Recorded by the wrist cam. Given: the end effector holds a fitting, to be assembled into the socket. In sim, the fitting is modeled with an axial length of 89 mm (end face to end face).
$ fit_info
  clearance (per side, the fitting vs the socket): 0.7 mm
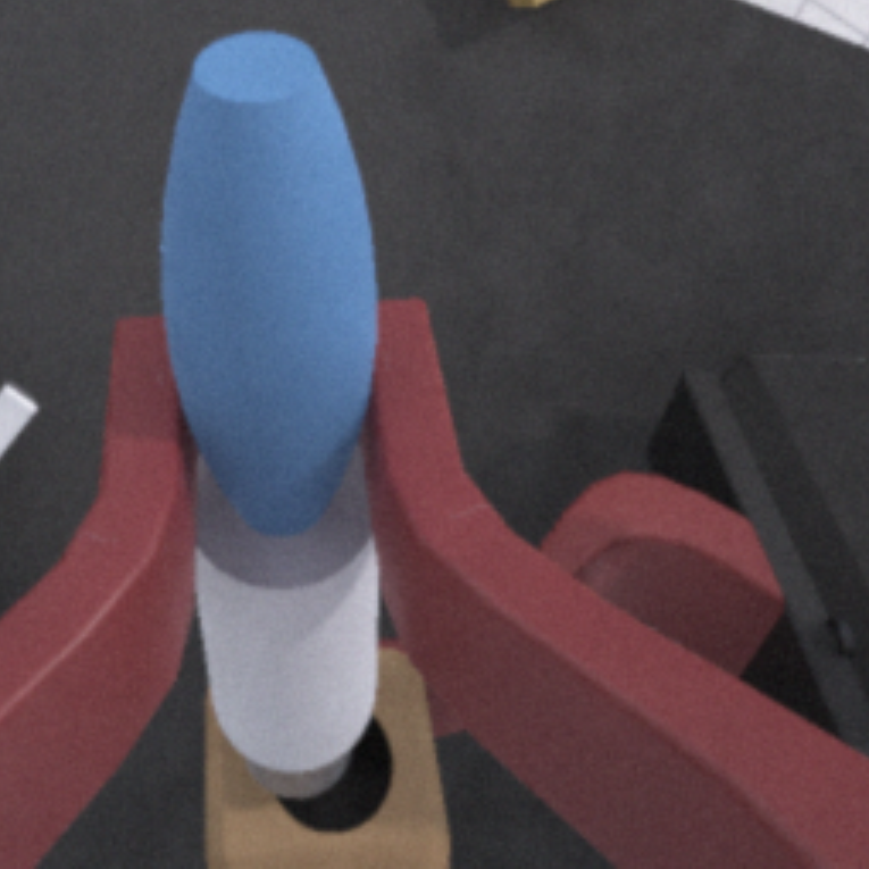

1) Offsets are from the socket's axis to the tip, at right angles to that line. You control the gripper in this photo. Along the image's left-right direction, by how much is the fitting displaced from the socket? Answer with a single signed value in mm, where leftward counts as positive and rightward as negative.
+4 mm

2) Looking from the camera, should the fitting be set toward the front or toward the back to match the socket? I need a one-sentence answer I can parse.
It should be set toward the front.

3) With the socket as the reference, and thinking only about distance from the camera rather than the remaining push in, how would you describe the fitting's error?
Further from the camera than the target
